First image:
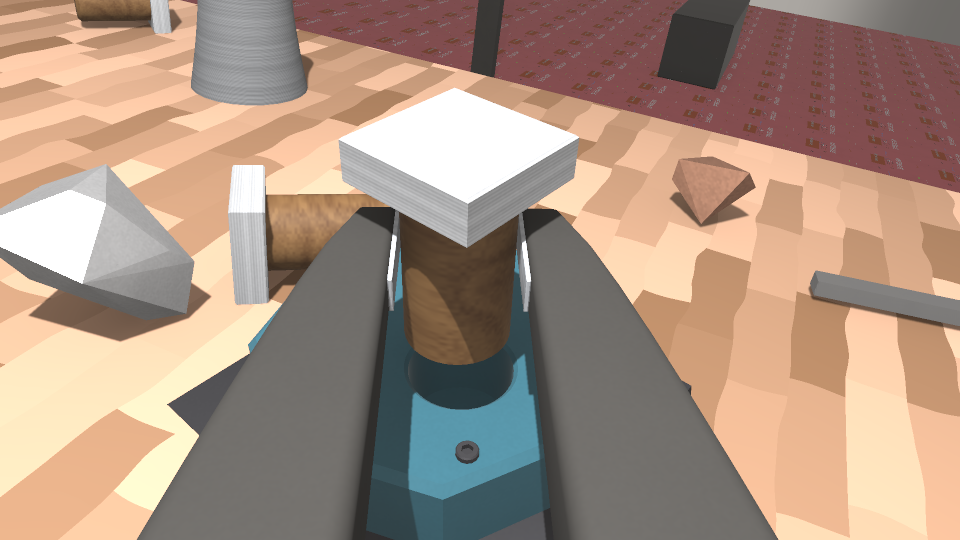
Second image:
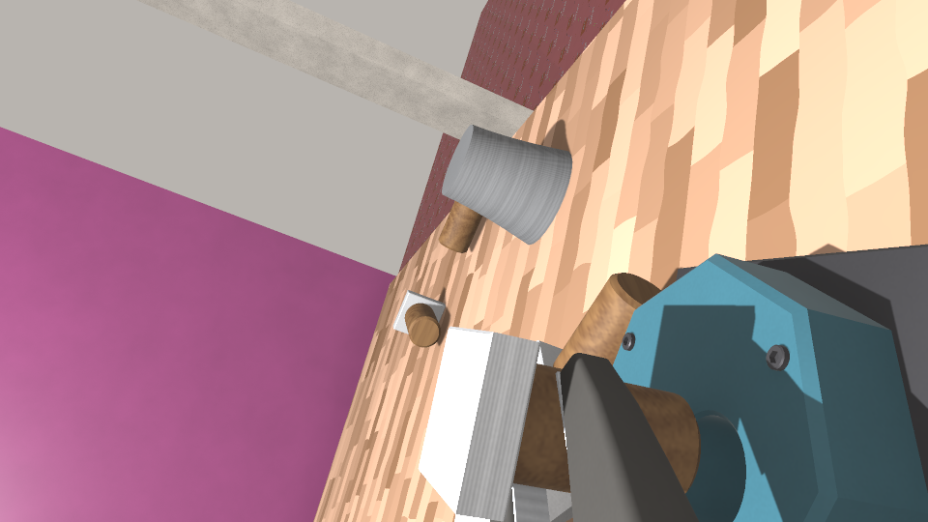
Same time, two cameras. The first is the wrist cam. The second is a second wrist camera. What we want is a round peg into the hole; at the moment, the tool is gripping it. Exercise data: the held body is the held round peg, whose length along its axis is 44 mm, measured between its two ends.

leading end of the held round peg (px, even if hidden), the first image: [457, 332]
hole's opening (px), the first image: [461, 366]
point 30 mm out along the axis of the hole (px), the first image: [463, 247]
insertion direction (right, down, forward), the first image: [-0.03, 0.79, 0.61]
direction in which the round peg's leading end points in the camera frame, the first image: [-0.03, 0.79, 0.61]
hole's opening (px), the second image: [704, 472]
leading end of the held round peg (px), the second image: [671, 450]
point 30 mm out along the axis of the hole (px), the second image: [558, 446]
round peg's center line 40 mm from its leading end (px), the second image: [474, 412]
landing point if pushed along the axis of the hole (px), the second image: [695, 455]
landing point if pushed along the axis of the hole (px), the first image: [456, 351]
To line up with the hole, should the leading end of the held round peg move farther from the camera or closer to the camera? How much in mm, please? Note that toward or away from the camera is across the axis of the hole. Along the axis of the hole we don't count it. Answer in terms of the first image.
closer, 4.2 mm
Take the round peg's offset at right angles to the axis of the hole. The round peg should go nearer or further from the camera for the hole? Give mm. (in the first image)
Nearer, 4.2 mm.
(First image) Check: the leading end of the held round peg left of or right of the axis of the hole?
left
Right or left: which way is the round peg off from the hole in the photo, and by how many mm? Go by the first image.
Left, 0.9 mm
